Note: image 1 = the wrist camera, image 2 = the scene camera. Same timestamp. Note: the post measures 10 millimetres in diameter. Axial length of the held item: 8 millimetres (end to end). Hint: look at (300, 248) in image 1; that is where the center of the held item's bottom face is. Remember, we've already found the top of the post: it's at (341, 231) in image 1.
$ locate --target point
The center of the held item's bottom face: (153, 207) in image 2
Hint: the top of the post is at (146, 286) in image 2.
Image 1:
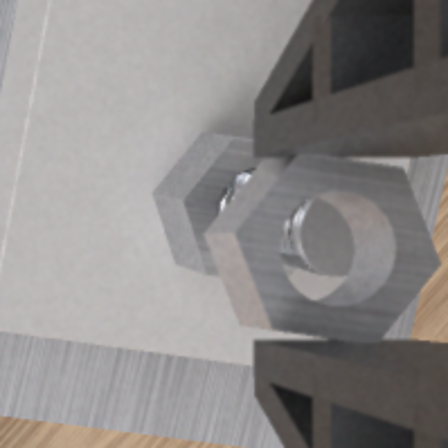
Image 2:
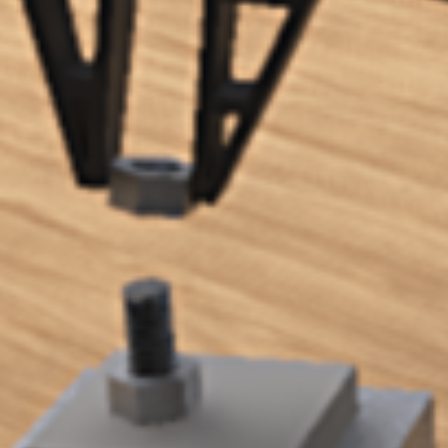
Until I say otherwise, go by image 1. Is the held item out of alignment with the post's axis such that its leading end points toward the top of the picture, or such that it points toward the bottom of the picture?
down

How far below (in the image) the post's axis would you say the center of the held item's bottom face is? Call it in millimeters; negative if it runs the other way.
2.6

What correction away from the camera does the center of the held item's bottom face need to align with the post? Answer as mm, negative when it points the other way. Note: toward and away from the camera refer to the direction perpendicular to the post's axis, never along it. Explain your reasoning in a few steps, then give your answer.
Image 1: leading end at (300, 248), post at (341, 231)
Image 2: leading end at (153, 207), post at (146, 286)
Let g be the gap along the axis, d the offset away from image 1's camera, and s the offset downward in image 1
s ≈ 2.6 mm
In image 1 it looks -3.1 mm out along the axis: 0.52 g + 0.85 d - 0.01 s = -3.1
In image 2 it looks 15.3 mm out along the axis: 0.93 g - 0.34 d + 0.18 s = 15.3
Solving: g = 12.0 mm, d = -10.9 mm
Answer: 10.9

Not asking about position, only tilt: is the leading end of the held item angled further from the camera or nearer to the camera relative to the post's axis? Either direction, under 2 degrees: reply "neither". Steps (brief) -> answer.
Leading end at (300, 248)
10 mm back along its center line: (345, 248)
If it were straight, that would be at (359, 264)
The difference has a component of 17.1 px nearer to the camera
At about 10.51 px/mm, that's 17.1 / 10.51 = 1.6 mm
Its rear end leans asin(1.6 / 10) = 9° that way, so its leading end points further from the camera
Answer: further

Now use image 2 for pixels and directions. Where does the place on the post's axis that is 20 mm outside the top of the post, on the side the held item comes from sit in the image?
(137, 190)

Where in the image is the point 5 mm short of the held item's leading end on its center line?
(155, 183)

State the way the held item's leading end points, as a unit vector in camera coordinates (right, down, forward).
[-0.12, 0.97, 0.22]

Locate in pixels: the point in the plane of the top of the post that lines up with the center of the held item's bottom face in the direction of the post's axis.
(157, 264)

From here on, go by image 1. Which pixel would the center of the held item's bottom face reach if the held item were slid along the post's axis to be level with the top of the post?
(238, 232)

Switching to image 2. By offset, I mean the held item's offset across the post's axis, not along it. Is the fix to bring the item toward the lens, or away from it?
Toward the lens, 10.9 mm.

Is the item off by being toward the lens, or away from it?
Away from the lens, 10.9 mm.
